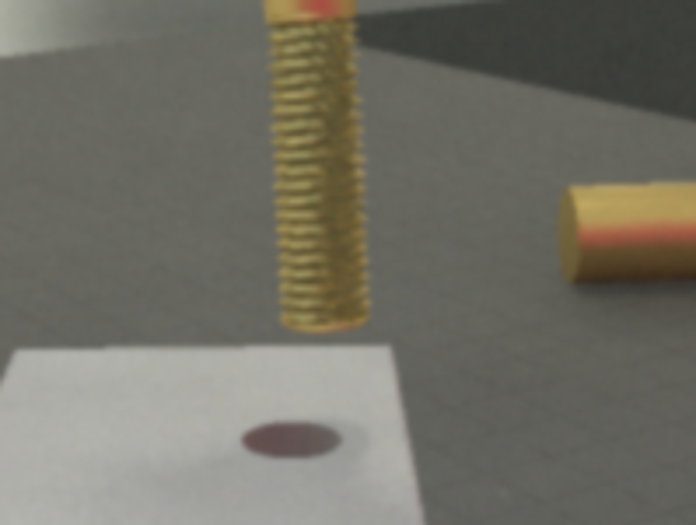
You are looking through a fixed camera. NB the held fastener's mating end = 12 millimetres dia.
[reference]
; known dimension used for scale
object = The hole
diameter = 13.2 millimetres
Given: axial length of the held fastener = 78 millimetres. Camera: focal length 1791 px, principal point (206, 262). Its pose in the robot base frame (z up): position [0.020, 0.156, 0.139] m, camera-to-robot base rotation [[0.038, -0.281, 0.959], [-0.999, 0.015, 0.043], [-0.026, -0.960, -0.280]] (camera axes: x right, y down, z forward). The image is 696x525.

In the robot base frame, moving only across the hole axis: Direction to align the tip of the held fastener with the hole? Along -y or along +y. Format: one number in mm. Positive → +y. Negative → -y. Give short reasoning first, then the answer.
Move right ≈ -4.7 mm, along [-0.01, -1.00, 0.00]
Move farther from the camera ≈ -6.6 mm, along [1.00, -0.01, 0.00]
y: -4.7 × -1.0 + -6.6 × -0.01 = 4.8 mm
=> +4.8
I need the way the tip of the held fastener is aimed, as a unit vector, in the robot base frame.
[-0.08, -0.04, -1.00]
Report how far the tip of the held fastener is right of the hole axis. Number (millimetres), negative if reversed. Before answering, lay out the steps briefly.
Tip at (326, 322), hole at (291, 439)
Gap along the axis ≈ 13.9 mm
Pushed straight in, it lands at (326, 420)
Its miss has a component of 35.5 px right
Scale that way ≈ 7.6 px/mm
Offset = 35.5 / 7.6 = 4.7 mm
=> +4.7
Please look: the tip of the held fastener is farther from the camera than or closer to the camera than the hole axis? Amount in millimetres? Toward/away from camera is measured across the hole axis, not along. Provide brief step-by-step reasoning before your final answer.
Tip at (326, 322), hole at (291, 439)
Gap along the axis ≈ 13.9 mm
Pushed straight in, it lands at (326, 420)
Its miss has a component of 18.7 px farther from the camera
Scale that way ≈ 2.81 px/mm
Offset = 18.7 / 2.81 = 6.7 mm
=> farther, 6.7 mm
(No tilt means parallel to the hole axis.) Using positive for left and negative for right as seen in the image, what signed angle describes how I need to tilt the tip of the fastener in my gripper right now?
2°
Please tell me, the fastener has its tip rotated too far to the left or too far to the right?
Too far to the right.
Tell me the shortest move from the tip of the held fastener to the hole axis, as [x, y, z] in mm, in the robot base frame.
[-6.6, 4.8, 0.0]
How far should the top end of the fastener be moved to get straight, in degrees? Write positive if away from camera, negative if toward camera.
-5°
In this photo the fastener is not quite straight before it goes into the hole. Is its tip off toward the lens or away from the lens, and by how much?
Toward the lens, 5°
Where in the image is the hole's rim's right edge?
(342, 439)
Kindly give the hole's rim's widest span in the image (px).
101 px
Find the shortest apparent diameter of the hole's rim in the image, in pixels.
38 px
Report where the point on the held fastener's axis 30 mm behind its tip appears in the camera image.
(314, 94)
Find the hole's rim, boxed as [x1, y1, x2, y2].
[241, 421, 341, 459]
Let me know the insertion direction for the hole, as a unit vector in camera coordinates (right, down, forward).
[0.03, 0.96, 0.28]
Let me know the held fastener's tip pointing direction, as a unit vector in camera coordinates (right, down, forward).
[0.06, 0.98, 0.20]
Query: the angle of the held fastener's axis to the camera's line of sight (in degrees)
76°
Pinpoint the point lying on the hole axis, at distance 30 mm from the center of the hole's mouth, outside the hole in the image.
(288, 216)
